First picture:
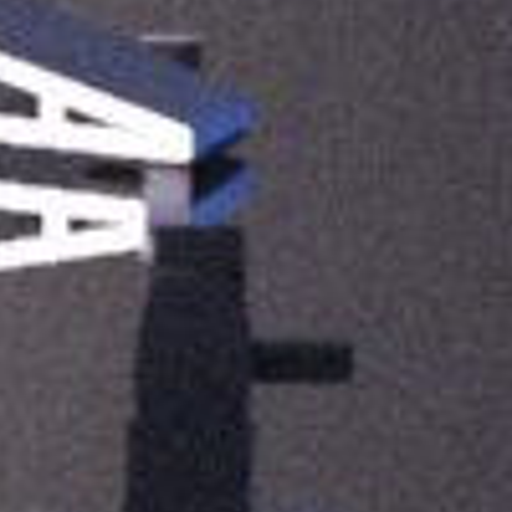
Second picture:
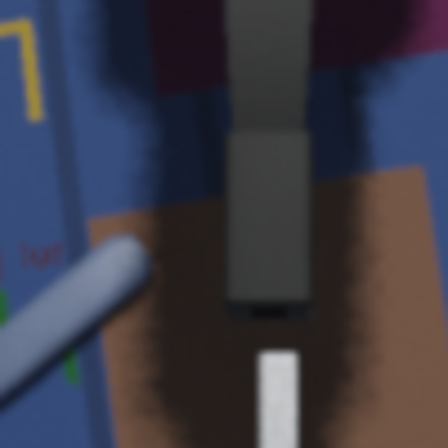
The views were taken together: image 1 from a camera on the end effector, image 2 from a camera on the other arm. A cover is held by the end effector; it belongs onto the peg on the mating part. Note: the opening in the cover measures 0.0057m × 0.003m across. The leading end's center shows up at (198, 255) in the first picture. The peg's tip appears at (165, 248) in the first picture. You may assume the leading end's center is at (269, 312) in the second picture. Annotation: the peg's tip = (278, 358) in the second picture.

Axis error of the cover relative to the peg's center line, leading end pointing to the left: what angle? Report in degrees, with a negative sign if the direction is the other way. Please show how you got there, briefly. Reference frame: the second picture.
Leading end at (269, 312)
20 mm back along its center line: (269, 76)
If it were straight, that would be at (269, 78)
The difference has a component of 0.1 px to the left
At about 12.0 px/mm, that's 0.1 / 12.0 = 0.0 mm
Its back end leans asin(0.0 / 20) = 0° that way
Answer: 0

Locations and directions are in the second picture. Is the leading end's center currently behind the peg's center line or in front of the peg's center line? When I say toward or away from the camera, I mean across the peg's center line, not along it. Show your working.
The second picture: leading end at (269, 312), peg at (278, 358)
The first picture: leading end at (198, 255), peg at (165, 248)
Let g be the gap along the axis, d the offset away from the second picture's camera, and s the offset to the right in the second picture
s ≈ -0.7 mm
In the second picture it looks 3.7 mm out along the axis: 0.99 g - 0.15 d = 3.7
In the first picture it looks 3.5 mm across the axis (right is positive): 1.0 d + 0.03 s = 3.5
Solving: g = 4.3 mm, d = 3.5 mm
Answer: Behind

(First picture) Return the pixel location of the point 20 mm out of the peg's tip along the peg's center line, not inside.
(163, 316)

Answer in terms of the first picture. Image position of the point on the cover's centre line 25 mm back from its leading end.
(194, 346)

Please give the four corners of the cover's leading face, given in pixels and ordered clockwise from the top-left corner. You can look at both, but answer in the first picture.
(153, 223), (245, 225), (243, 287), (153, 285)

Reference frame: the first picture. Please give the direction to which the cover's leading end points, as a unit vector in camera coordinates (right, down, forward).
[0.03, -0.37, 0.93]

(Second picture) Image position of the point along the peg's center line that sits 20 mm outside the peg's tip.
(278, 114)

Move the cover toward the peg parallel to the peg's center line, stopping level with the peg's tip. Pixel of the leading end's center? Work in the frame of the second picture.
(269, 365)

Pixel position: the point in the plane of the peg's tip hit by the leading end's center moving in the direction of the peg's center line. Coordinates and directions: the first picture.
(198, 241)

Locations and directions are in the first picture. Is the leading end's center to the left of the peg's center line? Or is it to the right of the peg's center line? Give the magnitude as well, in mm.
3.6 mm right

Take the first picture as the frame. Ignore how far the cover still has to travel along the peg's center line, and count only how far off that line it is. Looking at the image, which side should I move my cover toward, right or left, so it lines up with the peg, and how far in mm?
Left, 3.6 mm
